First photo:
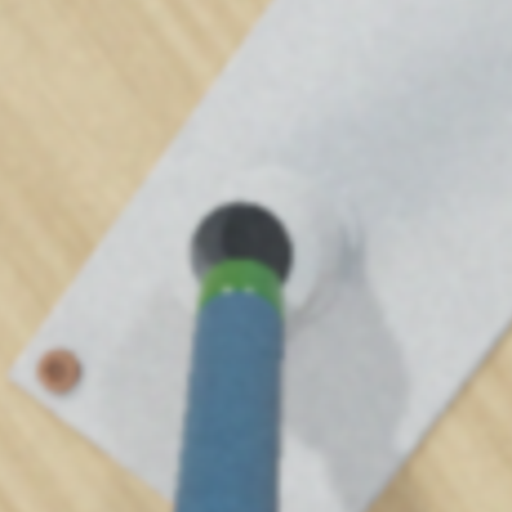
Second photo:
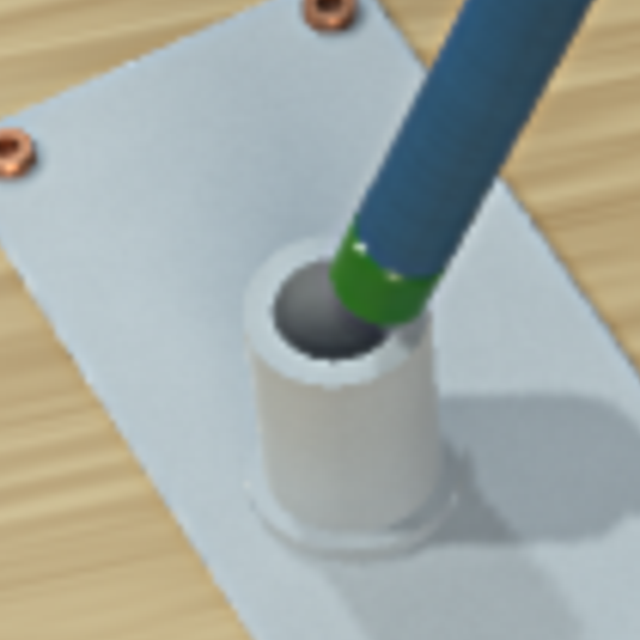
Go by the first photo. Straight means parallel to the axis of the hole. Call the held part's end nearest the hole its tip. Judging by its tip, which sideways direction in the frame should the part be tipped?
Right
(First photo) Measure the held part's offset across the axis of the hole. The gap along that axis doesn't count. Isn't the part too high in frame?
No
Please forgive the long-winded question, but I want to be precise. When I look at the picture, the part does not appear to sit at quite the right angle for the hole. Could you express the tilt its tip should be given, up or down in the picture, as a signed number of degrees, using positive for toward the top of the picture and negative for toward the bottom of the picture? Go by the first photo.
-20°
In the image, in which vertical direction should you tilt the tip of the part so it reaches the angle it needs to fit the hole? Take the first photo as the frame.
Down
